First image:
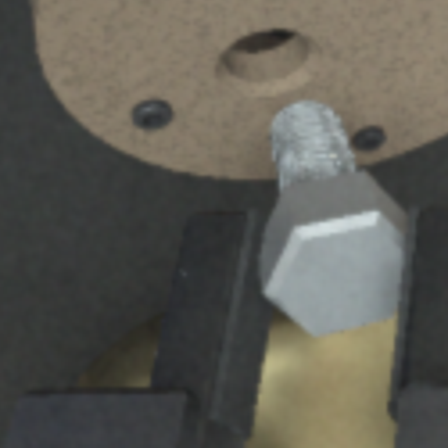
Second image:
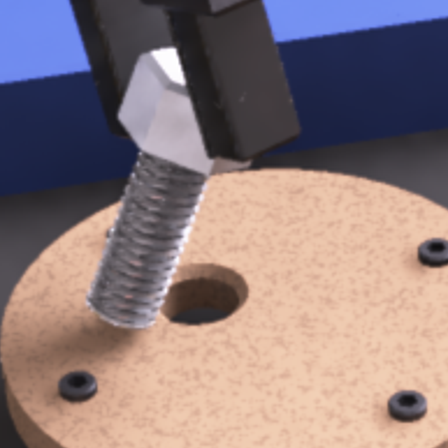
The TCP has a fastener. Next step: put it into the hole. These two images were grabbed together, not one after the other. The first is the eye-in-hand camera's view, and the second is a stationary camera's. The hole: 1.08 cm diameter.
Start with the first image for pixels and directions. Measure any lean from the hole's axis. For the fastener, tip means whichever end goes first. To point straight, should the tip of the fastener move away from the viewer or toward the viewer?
toward
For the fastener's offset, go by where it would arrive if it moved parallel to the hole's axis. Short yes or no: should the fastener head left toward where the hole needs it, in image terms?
Yes
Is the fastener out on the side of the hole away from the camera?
Yes
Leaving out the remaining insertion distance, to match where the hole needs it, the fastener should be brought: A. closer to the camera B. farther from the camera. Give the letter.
A
